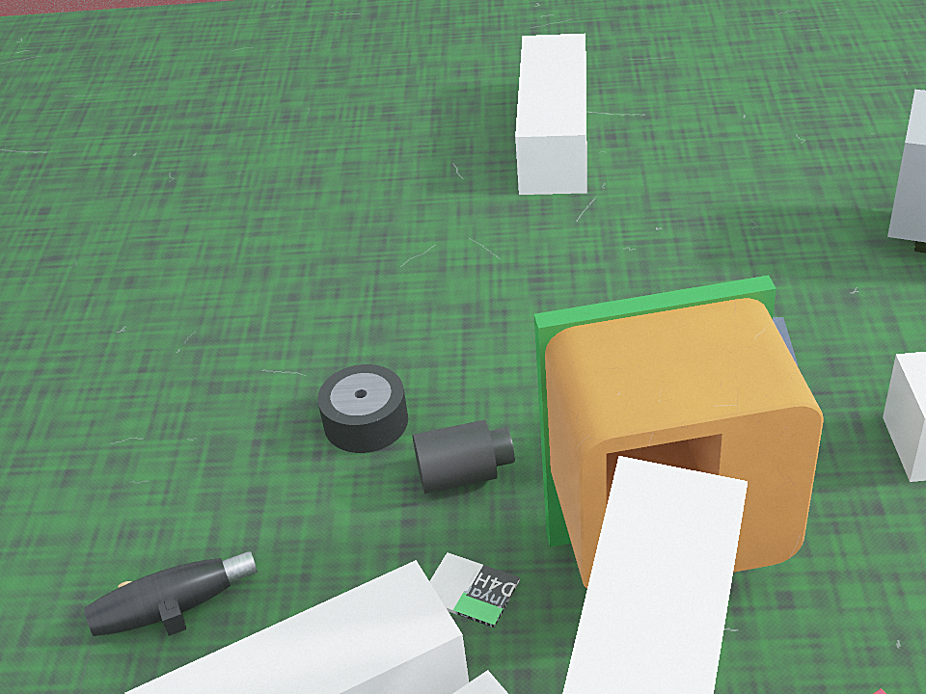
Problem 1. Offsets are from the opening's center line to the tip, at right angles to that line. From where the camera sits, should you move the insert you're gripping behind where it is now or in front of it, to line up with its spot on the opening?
Behind
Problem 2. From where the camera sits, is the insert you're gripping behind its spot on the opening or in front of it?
In front
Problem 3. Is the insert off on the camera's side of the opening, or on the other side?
the camera's side
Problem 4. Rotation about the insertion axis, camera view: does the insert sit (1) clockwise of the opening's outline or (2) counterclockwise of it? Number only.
1
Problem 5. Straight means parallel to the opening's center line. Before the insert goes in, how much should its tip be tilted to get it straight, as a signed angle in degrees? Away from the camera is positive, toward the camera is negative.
+4°
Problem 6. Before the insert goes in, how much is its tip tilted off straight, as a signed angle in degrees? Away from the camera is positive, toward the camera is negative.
-4°
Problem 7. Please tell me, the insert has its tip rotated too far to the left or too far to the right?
Too far to the right.
